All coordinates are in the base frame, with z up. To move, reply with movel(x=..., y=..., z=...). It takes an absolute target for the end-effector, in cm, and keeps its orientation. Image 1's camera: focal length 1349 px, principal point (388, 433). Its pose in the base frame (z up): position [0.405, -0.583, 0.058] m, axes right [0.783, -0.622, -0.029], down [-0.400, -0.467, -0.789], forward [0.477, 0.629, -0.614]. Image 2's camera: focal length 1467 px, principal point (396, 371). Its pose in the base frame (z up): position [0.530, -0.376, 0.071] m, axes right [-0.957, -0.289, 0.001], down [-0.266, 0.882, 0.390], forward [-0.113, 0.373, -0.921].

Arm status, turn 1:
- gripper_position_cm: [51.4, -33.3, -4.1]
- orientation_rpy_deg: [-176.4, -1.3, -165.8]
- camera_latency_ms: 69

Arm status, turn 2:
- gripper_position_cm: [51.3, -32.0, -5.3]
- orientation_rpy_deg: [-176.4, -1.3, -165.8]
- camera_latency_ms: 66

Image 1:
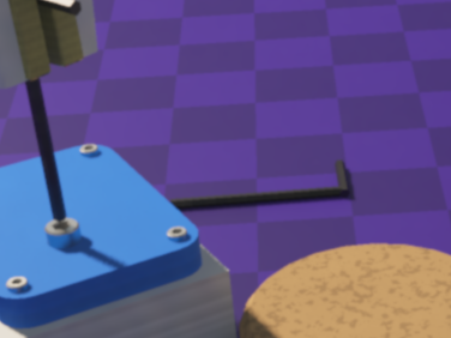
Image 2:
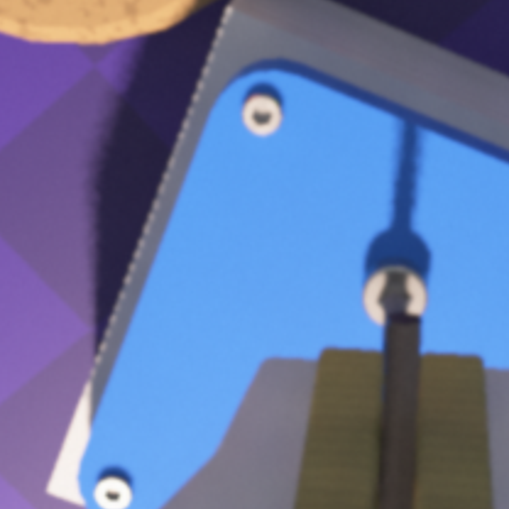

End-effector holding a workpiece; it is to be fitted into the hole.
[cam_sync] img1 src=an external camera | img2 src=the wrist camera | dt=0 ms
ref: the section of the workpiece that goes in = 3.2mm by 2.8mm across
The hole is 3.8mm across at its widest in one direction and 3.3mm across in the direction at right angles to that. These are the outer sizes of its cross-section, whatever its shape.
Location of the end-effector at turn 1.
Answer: [51.4, -33.3, -4.1]
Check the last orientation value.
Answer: [-176.4, -1.3, -165.8]
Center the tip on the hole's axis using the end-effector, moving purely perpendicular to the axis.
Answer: movel(x=51.3, y=-32.0, z=-5.3)
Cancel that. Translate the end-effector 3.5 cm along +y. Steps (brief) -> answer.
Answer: Now at [51.3, -32.0, -5.3]
Move by [0.0, 3.5, 0.0]
x: 51.3 + 0.0 = 51.3
y: -32.0 + 3.5 = -28.5
z: -5.3 + 0.0 = -5.3
So: movel(x=51.3, y=-28.5, z=-5.3)
